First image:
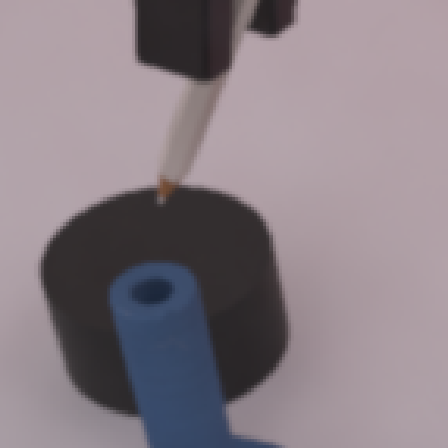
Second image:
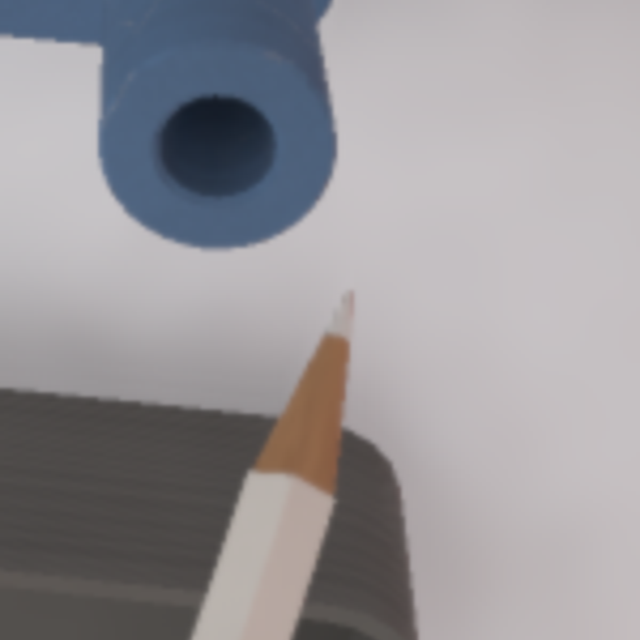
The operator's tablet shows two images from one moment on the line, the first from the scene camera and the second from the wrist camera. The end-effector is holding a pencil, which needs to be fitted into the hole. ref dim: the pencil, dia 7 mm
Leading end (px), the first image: [159, 202]
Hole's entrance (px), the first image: [152, 289]
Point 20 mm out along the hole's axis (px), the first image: [134, 214]
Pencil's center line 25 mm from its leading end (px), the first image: [181, 146]
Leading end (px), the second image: [350, 293]
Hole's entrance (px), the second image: [218, 150]
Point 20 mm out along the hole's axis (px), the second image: [226, 299]
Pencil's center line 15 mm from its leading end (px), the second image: [292, 483]
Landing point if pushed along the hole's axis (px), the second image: [332, 171]
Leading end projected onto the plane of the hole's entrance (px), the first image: [174, 263]
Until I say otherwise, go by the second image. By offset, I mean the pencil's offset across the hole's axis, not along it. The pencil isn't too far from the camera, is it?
Yes, it is.
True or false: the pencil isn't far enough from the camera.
False
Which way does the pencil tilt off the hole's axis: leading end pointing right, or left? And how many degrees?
20 degrees right
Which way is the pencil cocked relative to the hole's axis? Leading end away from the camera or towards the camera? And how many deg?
26 degrees towards
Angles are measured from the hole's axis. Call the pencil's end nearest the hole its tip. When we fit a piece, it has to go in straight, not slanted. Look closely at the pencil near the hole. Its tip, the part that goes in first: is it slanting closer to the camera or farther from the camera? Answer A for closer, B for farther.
A
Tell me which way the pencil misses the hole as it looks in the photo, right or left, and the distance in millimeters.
Right, 9 millimeters
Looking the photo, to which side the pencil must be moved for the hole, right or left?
Left
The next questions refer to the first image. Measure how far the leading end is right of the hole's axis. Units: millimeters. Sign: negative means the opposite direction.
6
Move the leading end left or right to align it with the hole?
Left
